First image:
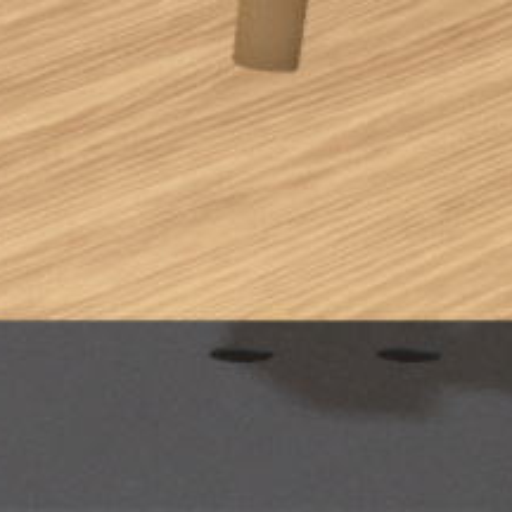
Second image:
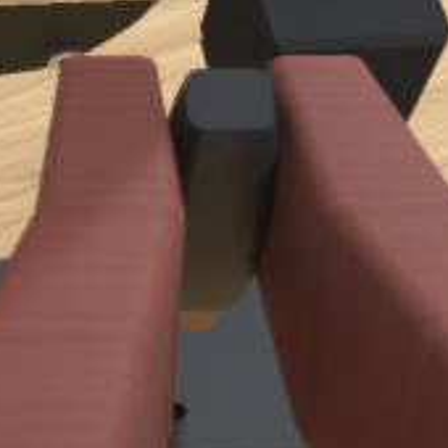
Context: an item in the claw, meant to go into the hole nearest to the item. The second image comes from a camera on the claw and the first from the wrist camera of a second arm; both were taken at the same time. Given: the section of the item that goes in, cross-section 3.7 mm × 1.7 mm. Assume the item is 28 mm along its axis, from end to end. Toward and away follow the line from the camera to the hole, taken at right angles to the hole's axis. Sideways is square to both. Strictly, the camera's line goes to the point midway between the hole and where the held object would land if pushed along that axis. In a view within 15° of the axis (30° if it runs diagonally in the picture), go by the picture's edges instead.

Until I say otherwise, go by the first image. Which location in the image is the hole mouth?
[241, 354]

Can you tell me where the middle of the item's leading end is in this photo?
[264, 66]

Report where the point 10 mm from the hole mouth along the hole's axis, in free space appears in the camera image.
[246, 197]

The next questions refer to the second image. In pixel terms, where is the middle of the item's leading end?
[191, 322]

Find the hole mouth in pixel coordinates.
[164, 411]

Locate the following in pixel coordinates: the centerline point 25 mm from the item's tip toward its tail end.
[225, 124]

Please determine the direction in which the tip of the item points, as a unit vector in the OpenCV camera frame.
[0.00, 0.64, 0.77]

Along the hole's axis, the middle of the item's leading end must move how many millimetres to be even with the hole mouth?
17.1 mm

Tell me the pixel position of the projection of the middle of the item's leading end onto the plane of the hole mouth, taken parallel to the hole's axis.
[157, 420]

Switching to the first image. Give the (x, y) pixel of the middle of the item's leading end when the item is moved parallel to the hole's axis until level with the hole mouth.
[254, 348]

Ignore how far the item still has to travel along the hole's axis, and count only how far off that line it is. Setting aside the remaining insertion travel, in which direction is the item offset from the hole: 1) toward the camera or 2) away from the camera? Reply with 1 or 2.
2

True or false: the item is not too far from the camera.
False

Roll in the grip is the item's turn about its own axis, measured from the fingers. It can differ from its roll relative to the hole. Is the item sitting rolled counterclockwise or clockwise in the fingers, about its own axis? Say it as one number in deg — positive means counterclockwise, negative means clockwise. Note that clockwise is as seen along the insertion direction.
0

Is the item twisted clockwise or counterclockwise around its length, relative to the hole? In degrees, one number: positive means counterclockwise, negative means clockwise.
-8

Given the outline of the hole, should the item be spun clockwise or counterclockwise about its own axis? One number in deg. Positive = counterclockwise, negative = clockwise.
8

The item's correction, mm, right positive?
-0.8 mm

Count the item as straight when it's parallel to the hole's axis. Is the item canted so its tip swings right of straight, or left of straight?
Left

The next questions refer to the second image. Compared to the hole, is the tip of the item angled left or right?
Right.

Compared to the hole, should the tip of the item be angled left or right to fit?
Left.
